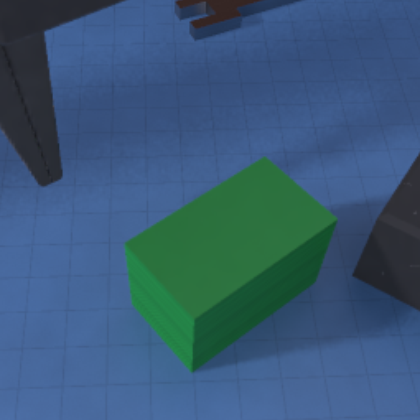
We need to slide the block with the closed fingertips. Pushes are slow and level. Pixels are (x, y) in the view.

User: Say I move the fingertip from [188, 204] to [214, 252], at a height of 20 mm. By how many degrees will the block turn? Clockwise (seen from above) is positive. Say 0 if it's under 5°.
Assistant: 0
